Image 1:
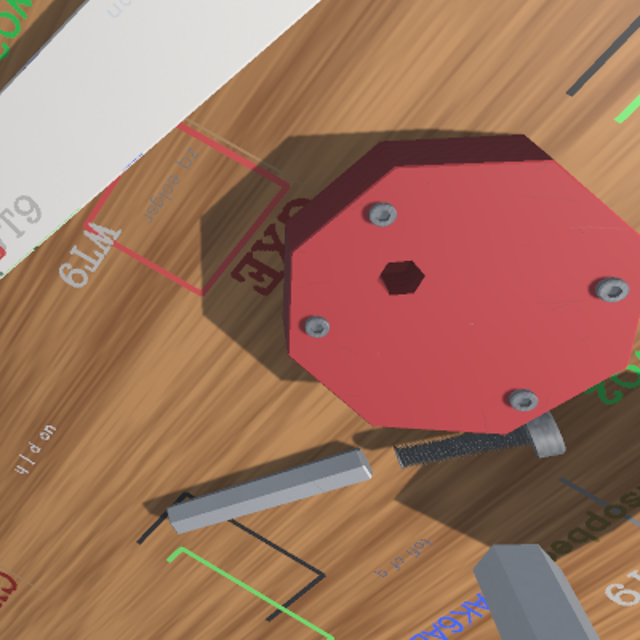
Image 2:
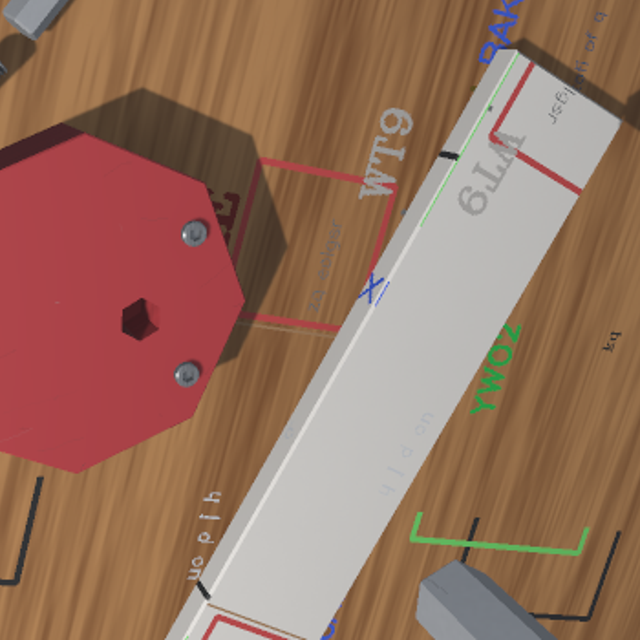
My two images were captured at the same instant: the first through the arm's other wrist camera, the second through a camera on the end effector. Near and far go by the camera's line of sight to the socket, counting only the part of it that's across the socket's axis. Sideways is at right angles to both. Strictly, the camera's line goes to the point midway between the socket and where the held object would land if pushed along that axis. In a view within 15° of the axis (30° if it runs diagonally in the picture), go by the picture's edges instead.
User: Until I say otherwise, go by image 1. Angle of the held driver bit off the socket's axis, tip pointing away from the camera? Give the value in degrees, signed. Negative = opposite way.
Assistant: 0

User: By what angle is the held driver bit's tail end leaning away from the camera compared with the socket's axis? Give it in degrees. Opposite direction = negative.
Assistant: 0

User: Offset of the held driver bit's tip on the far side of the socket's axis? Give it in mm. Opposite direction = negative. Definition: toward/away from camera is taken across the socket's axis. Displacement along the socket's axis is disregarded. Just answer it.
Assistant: -4.1

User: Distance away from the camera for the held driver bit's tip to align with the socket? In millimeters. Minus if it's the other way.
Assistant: 4.1
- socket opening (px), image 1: [400, 278]
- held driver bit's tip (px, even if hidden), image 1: [514, 566]
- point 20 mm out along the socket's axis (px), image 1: [423, 328]
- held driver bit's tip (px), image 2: [447, 592]
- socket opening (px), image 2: [140, 319]
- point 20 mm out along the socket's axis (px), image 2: [183, 359]
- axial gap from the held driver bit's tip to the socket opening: 78.4 mm
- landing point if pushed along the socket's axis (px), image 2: [160, 328]
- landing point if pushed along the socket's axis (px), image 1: [386, 263]
